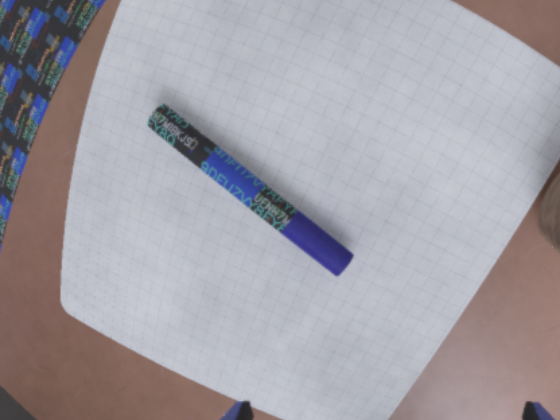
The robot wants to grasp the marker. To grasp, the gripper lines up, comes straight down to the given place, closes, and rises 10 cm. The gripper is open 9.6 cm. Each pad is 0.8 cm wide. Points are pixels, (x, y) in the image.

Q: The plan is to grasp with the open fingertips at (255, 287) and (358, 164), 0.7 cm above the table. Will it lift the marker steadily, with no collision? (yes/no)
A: yes
